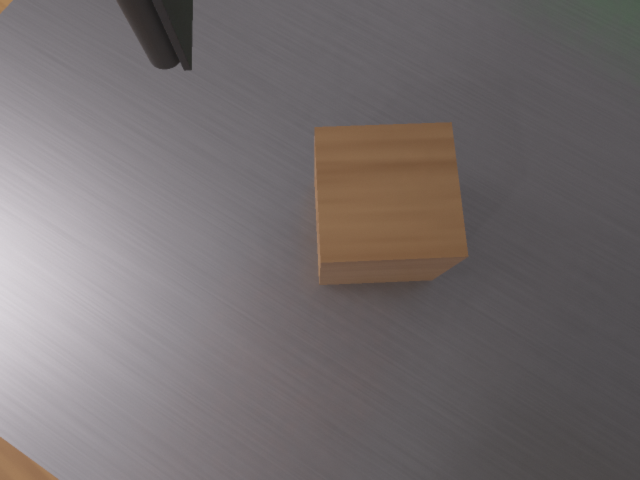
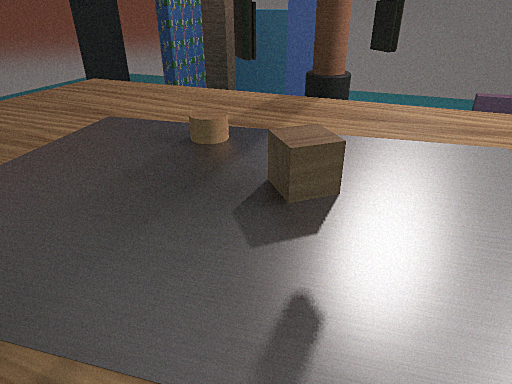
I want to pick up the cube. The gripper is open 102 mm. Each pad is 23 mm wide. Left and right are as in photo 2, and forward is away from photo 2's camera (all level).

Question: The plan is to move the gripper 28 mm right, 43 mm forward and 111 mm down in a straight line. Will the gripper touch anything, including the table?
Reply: Yes.
